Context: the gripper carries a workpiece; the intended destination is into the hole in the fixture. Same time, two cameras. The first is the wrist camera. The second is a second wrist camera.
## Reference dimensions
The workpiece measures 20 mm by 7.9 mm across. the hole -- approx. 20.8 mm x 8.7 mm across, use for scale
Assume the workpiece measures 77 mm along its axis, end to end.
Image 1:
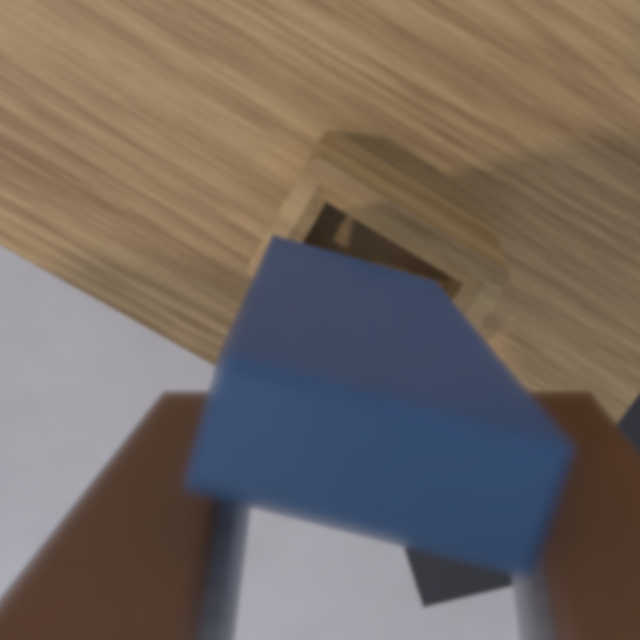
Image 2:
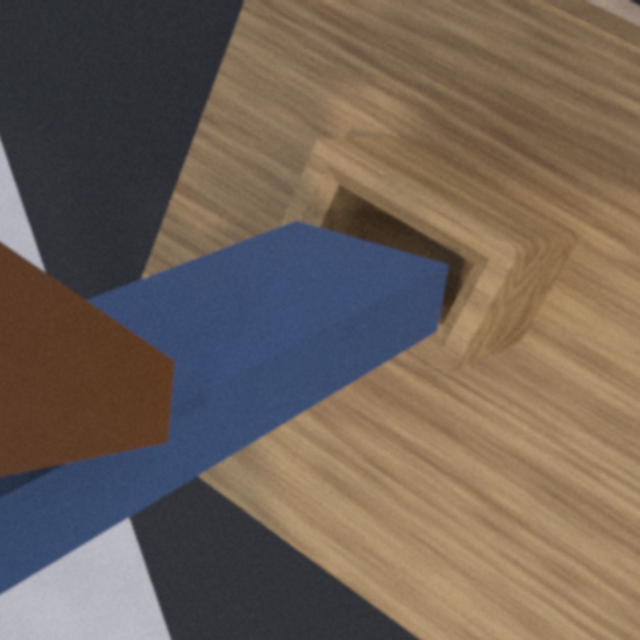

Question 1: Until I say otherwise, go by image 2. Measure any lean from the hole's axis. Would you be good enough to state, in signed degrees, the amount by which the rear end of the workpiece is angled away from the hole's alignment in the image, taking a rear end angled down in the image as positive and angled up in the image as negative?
+7.3°

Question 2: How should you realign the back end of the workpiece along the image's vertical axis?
Tilt it up

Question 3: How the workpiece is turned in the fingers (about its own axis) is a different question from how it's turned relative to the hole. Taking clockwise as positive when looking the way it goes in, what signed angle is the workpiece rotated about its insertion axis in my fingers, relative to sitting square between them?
16.3°

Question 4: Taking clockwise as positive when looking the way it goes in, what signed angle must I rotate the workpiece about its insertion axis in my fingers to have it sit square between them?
-16.3°

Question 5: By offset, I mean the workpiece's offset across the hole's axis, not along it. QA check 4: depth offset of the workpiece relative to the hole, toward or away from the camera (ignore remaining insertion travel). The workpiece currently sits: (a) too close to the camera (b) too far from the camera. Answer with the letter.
a

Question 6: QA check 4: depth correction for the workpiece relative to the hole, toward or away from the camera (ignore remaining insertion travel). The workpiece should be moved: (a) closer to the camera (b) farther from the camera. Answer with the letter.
b

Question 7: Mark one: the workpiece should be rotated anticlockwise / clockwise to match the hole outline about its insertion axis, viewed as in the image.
clockwise

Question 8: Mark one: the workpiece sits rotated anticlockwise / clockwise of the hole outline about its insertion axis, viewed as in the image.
anticlockwise

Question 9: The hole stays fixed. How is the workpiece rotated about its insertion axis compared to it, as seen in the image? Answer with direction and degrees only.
counterclockwise 14.6 degrees

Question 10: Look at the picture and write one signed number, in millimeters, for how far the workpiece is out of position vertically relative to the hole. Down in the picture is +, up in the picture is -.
+1.7 mm

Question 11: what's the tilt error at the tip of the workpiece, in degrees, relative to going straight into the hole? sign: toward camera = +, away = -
+6.0°

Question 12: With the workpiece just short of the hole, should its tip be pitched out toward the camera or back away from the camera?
Back away from the camera

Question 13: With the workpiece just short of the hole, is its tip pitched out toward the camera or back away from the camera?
Out toward the camera
